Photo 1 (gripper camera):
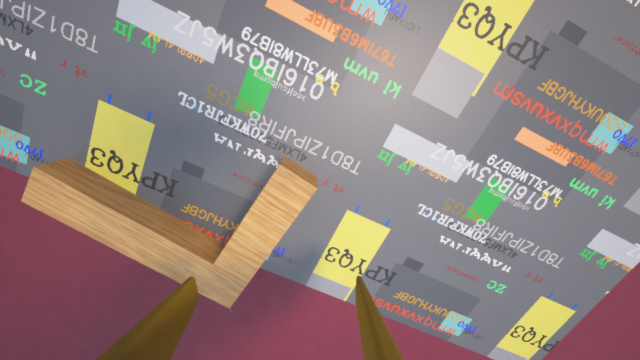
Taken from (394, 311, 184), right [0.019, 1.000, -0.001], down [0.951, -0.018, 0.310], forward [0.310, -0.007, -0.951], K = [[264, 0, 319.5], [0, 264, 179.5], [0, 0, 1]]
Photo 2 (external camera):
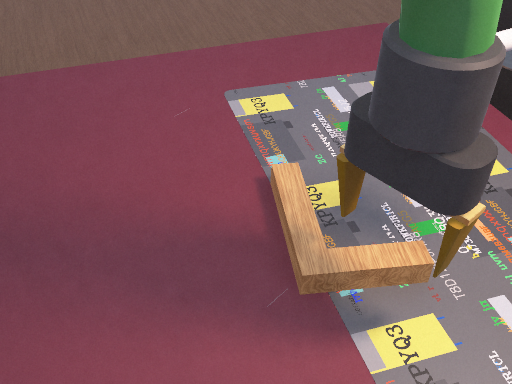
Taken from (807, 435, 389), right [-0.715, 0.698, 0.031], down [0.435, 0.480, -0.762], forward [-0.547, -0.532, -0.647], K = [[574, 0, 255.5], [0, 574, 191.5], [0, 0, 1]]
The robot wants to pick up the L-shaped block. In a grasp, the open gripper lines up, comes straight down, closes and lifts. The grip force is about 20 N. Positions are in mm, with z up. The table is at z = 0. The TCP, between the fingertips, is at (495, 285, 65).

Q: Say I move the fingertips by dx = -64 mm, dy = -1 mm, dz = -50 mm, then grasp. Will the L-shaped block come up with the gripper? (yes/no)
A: no

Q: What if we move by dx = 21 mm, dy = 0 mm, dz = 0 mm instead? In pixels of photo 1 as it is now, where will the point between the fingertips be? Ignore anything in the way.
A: (278, 318)

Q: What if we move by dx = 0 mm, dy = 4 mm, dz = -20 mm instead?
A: (288, 265)

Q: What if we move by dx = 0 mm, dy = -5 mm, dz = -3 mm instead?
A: (267, 284)

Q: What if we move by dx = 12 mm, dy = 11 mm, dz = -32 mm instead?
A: (301, 270)

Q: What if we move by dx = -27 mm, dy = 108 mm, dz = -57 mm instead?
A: (436, 199)

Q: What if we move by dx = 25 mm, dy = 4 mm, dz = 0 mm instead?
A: (285, 324)

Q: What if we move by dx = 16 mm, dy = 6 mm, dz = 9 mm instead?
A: (286, 325)
